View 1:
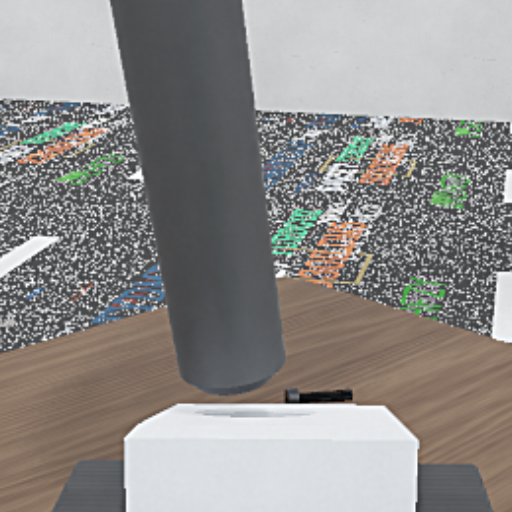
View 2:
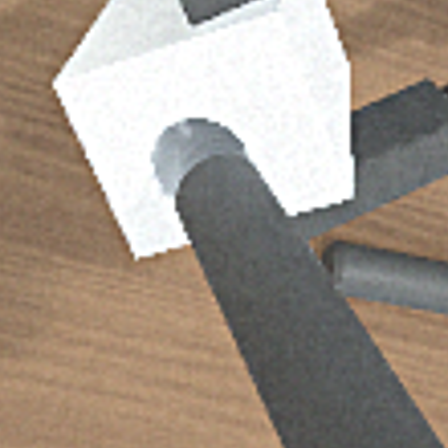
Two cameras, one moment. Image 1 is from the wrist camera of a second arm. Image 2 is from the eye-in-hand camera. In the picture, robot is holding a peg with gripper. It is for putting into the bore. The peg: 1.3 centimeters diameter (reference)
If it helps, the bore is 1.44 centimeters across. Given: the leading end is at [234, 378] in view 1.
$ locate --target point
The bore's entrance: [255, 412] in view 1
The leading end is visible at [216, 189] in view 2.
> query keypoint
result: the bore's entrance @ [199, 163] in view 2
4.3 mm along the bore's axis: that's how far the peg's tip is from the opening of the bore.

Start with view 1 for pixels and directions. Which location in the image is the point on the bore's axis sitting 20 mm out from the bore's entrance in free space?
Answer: [256, 246]
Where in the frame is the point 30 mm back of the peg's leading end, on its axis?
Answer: [194, 118]
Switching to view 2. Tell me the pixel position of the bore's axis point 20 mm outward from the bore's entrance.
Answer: [174, 245]
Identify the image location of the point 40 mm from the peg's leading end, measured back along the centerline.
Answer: [322, 378]
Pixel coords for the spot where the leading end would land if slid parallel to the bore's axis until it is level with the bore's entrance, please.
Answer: [220, 173]
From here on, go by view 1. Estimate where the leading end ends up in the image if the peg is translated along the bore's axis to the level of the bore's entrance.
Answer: [234, 413]
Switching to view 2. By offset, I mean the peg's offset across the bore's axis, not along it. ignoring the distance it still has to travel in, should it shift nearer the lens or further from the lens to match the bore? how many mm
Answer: nearer the lens, 0.6 mm
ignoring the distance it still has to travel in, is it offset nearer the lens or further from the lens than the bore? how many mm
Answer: further from the lens, 0.6 mm
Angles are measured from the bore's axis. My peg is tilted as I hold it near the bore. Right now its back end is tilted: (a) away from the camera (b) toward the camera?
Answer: b
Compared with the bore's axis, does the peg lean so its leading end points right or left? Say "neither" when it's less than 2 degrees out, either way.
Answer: left
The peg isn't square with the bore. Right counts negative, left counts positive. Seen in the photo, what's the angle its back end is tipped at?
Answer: -22°
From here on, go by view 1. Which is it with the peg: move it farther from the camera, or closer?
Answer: Move it farther from the camera, 2.3 mm.
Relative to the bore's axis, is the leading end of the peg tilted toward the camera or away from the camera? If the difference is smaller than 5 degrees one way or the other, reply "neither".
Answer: away
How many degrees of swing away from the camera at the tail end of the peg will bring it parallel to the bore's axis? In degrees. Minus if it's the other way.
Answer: +22
